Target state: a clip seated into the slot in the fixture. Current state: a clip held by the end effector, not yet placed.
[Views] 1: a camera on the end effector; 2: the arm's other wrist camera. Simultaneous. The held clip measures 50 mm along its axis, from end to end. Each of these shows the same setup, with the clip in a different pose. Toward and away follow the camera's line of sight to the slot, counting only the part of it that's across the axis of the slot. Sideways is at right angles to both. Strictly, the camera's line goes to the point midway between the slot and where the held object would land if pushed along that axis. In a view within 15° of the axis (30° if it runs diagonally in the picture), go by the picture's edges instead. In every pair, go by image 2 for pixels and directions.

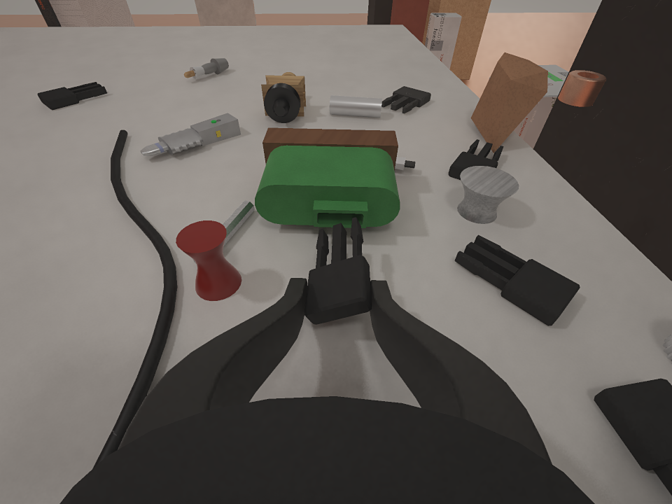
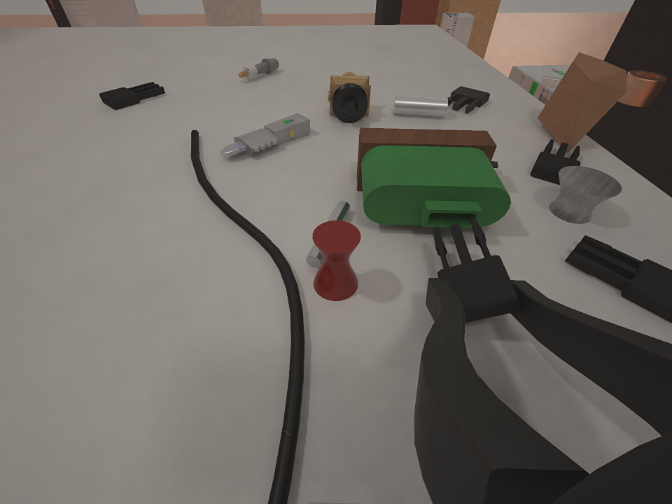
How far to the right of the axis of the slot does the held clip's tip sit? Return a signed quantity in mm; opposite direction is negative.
0.0
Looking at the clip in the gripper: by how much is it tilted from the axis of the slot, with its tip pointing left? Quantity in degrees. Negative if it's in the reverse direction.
0
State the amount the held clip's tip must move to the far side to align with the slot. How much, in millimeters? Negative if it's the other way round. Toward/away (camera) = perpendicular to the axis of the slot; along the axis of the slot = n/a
0.0
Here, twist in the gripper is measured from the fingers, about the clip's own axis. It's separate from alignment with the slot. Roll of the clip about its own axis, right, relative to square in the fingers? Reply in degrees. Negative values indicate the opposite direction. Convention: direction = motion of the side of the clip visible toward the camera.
-26
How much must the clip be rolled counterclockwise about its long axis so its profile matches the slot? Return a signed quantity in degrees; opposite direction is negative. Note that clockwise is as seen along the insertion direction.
-26
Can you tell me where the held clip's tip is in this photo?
(454, 228)
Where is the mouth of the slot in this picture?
(451, 219)
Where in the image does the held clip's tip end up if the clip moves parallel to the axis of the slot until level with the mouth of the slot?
(451, 219)
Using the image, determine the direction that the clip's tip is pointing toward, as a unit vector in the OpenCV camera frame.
[0.03, -0.71, 0.71]

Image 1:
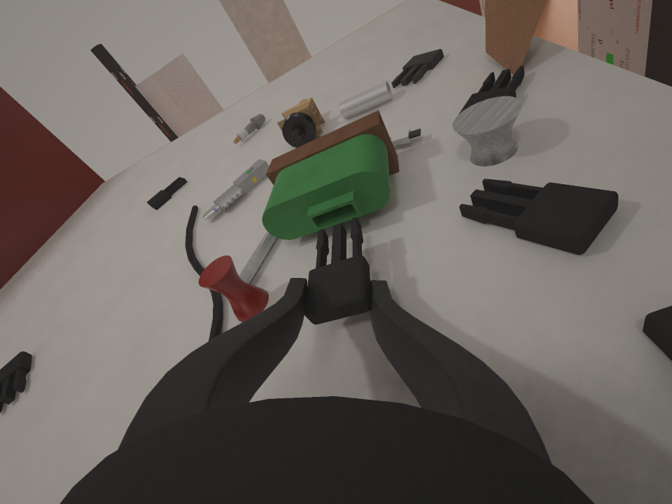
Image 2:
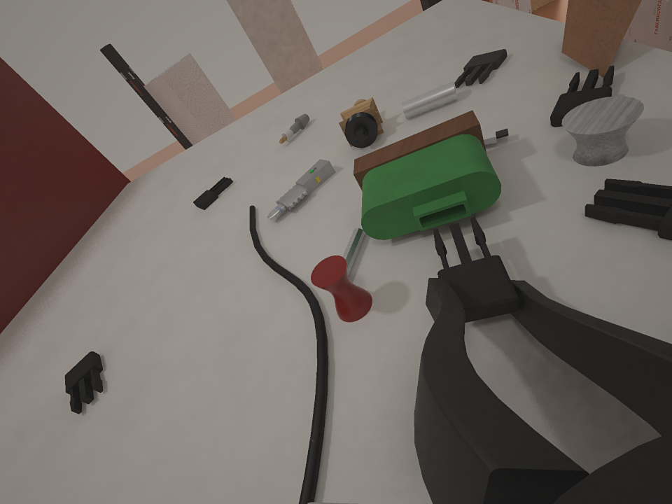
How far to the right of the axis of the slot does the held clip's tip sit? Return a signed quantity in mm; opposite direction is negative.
+4.3
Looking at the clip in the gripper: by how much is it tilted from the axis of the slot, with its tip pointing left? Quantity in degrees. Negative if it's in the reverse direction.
+2
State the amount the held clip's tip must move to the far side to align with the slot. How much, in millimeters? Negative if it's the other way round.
+0.5
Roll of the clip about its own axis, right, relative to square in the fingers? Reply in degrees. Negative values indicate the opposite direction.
-26
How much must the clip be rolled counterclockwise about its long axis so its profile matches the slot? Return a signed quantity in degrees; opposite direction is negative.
+1
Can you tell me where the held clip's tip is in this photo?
(454, 228)
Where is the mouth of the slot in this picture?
(442, 216)
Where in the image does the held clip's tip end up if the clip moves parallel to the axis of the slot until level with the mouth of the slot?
(450, 213)
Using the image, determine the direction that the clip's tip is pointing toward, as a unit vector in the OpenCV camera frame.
[0.03, -0.71, 0.71]

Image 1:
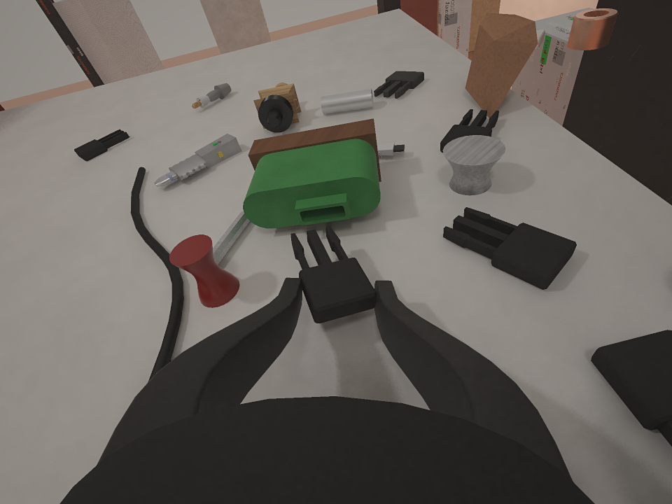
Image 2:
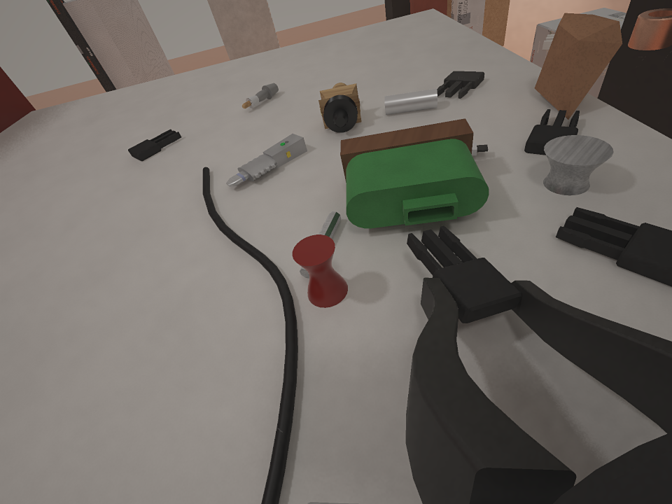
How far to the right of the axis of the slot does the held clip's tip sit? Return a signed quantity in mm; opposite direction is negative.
-5.0
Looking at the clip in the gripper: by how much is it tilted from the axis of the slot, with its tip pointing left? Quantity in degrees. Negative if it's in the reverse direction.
+21
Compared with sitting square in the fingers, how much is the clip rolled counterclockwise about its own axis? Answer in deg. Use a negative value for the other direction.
+1
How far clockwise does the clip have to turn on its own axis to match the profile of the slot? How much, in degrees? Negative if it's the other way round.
-12
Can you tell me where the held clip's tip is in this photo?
(425, 234)
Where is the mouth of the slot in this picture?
(430, 214)
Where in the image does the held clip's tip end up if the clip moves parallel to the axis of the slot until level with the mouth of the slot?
(420, 215)
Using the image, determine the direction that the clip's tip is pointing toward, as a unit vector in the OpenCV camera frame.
[-0.33, -0.61, 0.72]
